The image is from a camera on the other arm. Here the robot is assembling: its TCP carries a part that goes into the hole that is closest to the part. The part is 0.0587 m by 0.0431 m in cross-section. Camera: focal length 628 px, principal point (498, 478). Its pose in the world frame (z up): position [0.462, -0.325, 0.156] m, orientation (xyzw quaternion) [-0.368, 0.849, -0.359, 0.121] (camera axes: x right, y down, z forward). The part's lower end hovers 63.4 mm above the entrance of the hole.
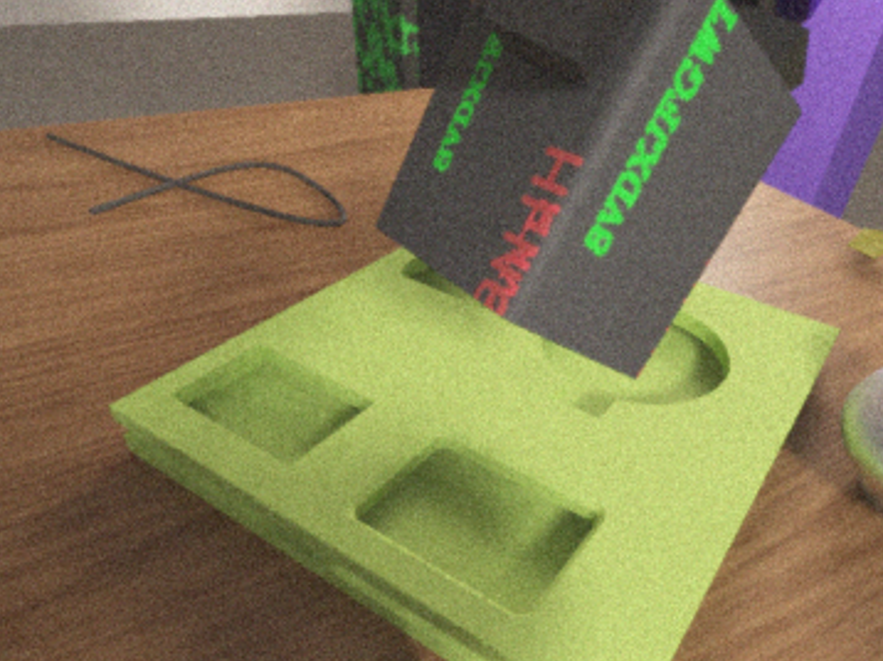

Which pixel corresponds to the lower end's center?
(501, 301)

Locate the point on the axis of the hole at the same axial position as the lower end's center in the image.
(488, 316)

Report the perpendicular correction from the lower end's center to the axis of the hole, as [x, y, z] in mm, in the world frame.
[-2.6, 6.8, 0.0]

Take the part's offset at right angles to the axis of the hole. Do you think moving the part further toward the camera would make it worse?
No

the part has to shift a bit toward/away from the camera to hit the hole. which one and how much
toward, 6.7 mm

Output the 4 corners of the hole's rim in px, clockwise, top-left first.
(347, 509), (441, 428), (603, 510), (524, 615)

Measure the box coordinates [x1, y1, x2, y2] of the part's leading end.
[369, 223, 642, 383]

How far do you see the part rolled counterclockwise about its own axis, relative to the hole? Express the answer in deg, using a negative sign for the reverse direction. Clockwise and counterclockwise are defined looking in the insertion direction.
-27

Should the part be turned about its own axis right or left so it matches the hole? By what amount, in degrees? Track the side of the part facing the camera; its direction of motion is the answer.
right, 27 degrees

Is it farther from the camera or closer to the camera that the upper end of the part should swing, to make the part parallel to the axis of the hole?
closer

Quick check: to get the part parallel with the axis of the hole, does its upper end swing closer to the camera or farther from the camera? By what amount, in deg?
closer, 25 degrees

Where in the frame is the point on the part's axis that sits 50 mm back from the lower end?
(620, 73)

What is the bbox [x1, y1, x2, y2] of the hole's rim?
[347, 428, 603, 615]

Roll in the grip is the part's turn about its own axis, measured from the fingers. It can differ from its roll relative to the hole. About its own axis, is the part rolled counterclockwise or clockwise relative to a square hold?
clockwise

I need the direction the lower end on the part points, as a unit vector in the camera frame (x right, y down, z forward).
[-0.47, 0.82, 0.31]

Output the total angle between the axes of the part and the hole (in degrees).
34 degrees
